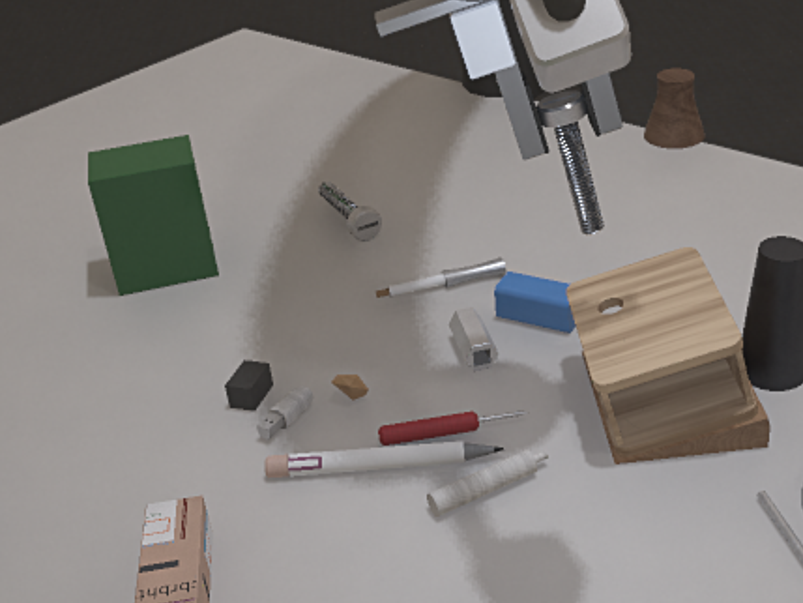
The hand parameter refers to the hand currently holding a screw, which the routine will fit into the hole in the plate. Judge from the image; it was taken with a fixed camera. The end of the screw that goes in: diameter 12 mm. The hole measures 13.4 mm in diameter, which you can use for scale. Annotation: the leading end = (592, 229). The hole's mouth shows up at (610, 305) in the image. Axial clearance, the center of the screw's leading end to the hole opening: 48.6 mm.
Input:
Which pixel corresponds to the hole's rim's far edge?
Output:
(608, 298)
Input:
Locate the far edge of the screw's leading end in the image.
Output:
(591, 224)
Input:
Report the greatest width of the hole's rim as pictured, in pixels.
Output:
26
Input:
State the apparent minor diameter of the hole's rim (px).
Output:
15
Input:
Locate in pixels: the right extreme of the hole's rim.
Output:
(623, 302)
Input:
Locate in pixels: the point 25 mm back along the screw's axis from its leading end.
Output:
(581, 183)
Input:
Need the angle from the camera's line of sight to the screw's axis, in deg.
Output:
64
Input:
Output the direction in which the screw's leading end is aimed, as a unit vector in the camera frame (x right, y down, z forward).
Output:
[0.27, 0.86, 0.44]
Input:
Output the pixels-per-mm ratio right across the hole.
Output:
2.0
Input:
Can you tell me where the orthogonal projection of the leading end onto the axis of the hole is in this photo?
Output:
(586, 227)
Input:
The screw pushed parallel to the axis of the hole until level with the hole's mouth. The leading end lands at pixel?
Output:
(616, 307)
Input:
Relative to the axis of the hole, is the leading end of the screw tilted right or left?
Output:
left
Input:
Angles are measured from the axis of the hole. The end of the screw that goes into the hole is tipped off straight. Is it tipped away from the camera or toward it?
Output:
toward
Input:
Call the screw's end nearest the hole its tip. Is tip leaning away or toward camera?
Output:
toward
